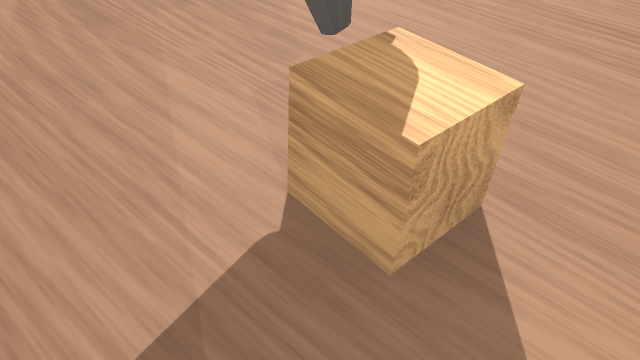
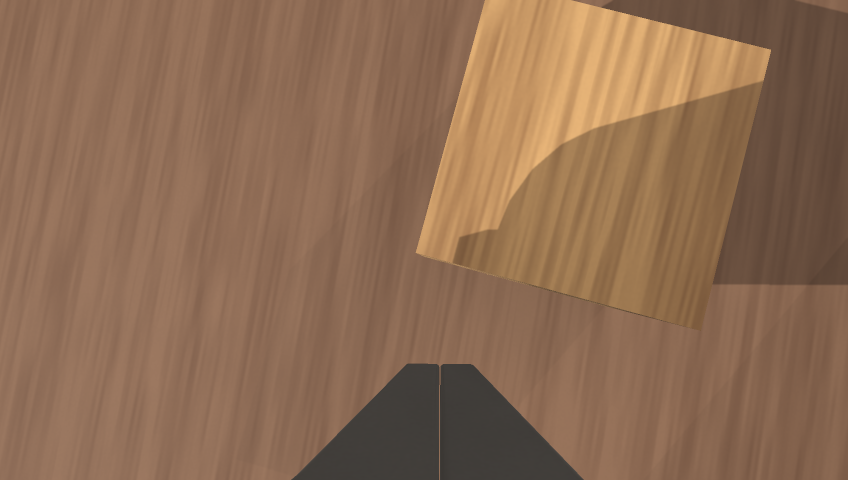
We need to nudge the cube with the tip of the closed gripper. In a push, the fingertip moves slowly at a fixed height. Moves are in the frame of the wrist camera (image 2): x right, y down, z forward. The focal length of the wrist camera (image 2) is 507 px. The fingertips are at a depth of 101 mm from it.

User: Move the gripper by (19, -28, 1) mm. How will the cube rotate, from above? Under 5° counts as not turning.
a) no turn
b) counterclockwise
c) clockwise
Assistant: a

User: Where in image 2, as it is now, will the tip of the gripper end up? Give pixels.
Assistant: (532, 235)

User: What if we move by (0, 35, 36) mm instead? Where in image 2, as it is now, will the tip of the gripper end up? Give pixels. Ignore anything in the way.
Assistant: (435, 469)
